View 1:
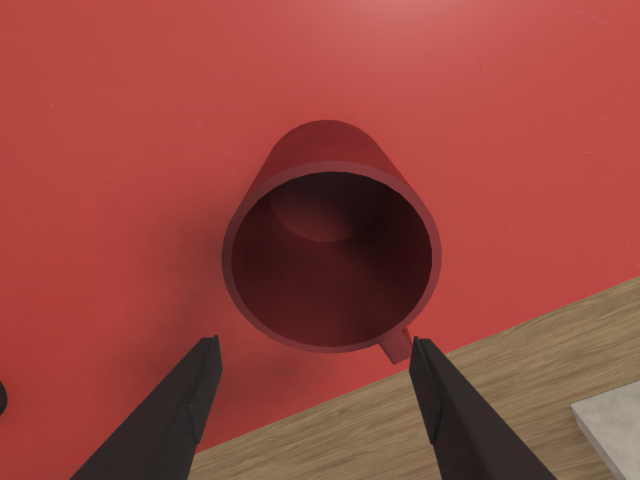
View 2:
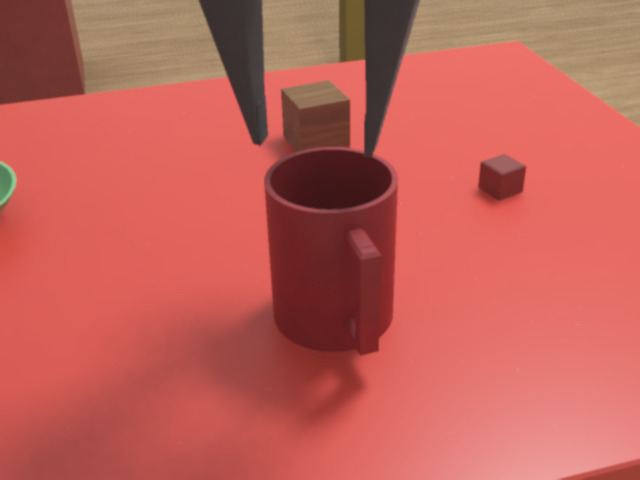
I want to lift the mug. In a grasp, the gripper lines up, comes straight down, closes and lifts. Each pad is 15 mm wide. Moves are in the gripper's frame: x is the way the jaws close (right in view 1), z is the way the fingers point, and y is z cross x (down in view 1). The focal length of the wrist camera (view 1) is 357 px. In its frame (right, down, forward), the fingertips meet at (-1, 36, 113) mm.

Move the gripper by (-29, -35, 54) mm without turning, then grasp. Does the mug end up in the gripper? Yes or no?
Yes

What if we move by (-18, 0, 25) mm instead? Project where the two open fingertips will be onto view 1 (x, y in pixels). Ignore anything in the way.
(190, 305) and (349, 306)

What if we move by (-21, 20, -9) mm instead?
(154, 423) and (344, 423)

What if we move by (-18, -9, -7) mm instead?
(148, 346) and (357, 347)

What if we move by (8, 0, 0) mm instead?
(244, 352) and (434, 353)

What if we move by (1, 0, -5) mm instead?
(221, 363) and (419, 364)

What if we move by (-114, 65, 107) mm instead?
(98, 310) and (189, 311)

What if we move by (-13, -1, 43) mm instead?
(213, 277) and (355, 278)

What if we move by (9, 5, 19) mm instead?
(259, 327) and (422, 328)
